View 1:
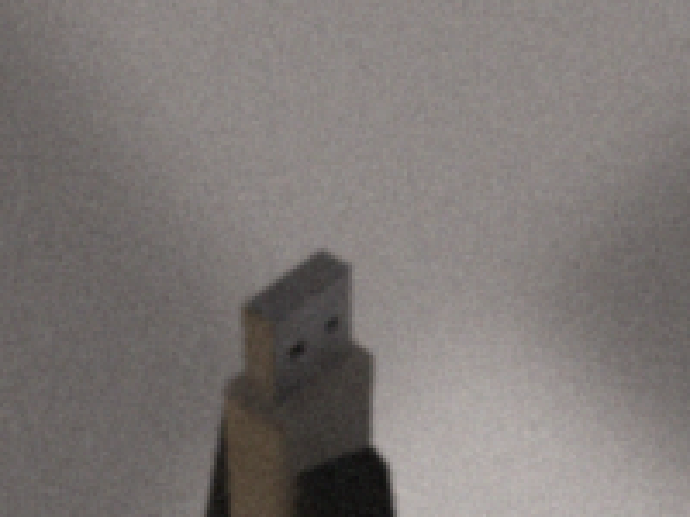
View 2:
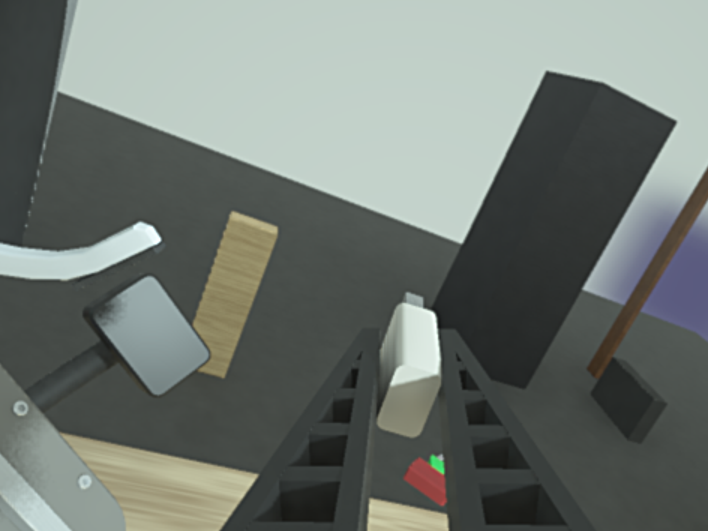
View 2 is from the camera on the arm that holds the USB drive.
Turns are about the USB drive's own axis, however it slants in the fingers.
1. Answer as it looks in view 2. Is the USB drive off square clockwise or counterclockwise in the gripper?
Clockwise

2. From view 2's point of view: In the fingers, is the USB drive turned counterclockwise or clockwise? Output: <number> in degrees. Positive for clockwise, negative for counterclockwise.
+18

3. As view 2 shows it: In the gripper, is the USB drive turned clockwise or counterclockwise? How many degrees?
Clockwise, 18°

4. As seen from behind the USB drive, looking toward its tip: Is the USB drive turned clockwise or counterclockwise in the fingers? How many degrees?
Clockwise, 18°
